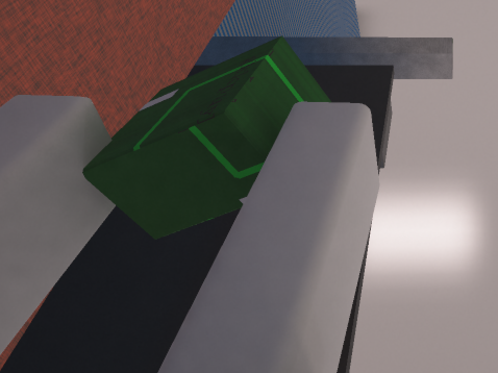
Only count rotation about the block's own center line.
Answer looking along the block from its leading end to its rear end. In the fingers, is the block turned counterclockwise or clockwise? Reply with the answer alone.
clockwise
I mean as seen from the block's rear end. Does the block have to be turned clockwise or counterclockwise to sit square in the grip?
clockwise
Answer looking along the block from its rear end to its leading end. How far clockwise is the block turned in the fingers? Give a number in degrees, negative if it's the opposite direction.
-26
